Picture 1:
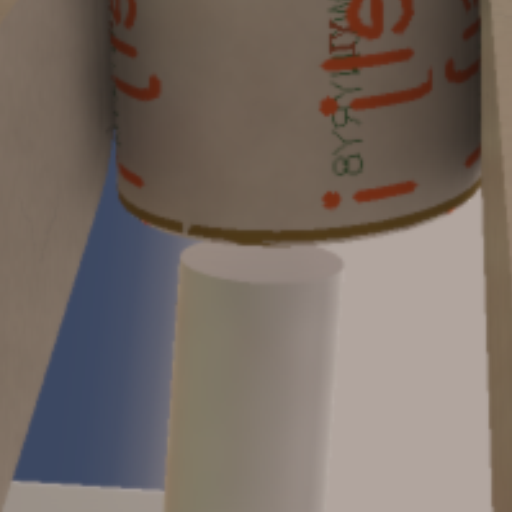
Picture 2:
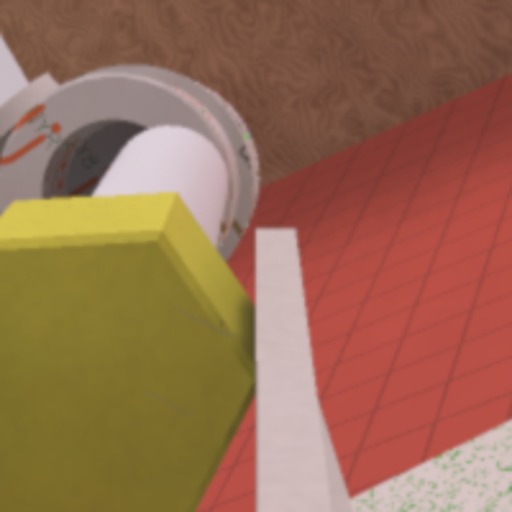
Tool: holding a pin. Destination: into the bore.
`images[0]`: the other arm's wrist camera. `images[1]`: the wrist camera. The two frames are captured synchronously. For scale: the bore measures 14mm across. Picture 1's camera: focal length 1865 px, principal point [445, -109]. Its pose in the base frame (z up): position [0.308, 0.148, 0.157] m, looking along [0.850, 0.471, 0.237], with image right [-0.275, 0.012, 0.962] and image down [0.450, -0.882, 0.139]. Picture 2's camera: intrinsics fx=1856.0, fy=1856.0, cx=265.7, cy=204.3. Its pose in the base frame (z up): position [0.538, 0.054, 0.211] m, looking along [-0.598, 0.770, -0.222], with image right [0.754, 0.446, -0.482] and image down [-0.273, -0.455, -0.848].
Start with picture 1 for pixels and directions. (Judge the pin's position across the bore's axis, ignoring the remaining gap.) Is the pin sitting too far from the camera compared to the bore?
Yes

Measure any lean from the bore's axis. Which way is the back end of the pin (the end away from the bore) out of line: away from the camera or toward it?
Toward it

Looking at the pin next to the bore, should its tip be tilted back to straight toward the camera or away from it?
Its tip should be tilted back toward the camera.

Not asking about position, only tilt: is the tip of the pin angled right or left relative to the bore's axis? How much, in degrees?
right, 6 deg

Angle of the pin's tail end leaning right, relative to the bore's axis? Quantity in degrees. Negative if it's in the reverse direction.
-6
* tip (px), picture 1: [262, 259]
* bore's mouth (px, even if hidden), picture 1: [302, 185]
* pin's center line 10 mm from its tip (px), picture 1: [252, 406]
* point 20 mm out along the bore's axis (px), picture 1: [312, 482]
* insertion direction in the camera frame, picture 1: [-0.02, -0.99, -0.16]
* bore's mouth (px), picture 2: [113, 191]
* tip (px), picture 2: [170, 183]
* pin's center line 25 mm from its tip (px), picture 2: [149, 233]
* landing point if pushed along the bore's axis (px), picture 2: [174, 182]
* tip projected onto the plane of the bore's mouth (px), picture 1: [258, 162]
